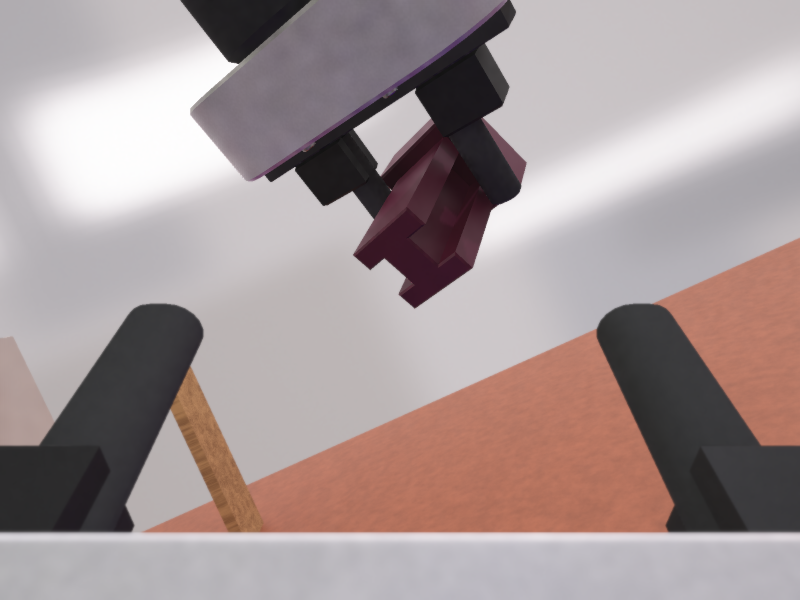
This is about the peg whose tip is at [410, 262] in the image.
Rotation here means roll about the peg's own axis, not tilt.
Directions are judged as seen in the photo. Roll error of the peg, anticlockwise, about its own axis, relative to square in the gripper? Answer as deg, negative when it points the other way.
13.2
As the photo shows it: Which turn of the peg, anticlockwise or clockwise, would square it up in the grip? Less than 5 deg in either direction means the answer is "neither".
Clockwise
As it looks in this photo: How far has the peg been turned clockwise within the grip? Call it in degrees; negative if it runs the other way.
-13.2
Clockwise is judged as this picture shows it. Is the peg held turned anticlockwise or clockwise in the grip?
Anticlockwise
